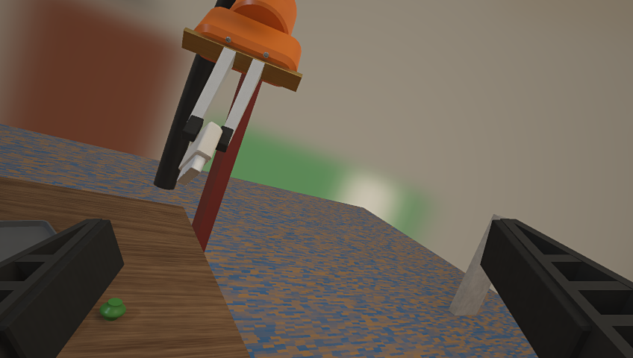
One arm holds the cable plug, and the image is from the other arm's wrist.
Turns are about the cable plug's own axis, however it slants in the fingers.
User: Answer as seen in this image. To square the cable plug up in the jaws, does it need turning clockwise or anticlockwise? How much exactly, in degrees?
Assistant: 21° anticlockwise

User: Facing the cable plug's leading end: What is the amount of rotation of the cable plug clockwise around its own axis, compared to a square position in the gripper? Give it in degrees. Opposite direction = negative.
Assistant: 21
